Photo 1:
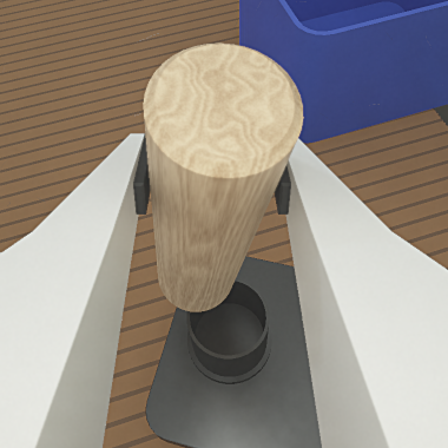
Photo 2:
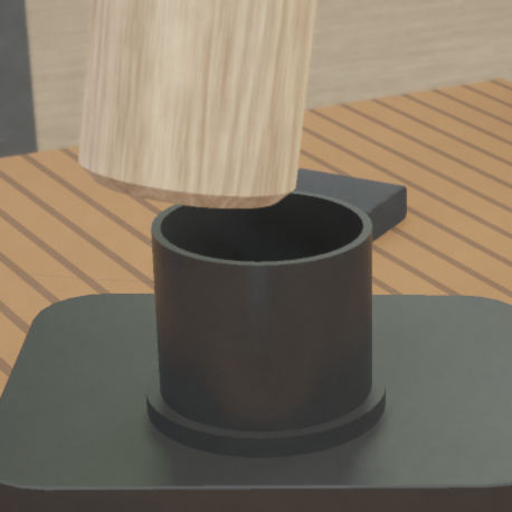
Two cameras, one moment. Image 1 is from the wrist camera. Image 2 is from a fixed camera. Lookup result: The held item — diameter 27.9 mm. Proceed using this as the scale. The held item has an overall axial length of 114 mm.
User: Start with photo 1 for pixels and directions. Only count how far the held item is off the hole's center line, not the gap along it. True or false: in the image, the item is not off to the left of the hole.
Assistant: False

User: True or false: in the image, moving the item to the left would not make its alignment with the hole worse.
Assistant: False

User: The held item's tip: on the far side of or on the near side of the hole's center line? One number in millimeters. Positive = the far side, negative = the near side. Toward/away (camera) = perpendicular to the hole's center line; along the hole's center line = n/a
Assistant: 13

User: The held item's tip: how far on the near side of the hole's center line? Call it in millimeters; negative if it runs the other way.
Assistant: -13

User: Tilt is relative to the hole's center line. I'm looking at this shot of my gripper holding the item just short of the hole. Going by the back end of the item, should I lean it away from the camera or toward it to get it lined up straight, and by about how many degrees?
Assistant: Away from the camera, 10°

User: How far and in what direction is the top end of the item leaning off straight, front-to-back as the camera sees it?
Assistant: 10° toward the camera
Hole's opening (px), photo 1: [227, 316]
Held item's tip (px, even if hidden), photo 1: [195, 274]
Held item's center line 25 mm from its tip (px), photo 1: [199, 254]
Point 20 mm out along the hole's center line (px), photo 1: [226, 295]
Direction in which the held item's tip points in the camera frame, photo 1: [-0.07, 0.46, 0.89]
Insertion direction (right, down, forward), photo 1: [0.05, 0.59, 0.80]
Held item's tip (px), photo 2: [186, 187]
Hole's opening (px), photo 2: [262, 225]
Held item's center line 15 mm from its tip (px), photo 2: [198, 72]
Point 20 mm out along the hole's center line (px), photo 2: [258, 86]
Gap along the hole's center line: 10 mm
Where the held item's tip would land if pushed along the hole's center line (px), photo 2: [190, 261]
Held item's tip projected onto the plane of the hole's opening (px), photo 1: [197, 285]

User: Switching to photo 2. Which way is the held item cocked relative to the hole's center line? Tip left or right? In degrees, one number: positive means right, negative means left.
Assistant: -8
